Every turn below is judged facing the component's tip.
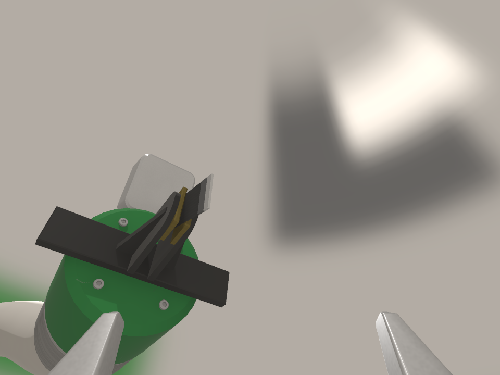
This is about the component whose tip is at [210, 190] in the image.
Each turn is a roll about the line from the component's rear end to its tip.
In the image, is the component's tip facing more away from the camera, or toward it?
Toward

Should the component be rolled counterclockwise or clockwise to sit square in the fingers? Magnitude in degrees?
Clockwise, 12 deg
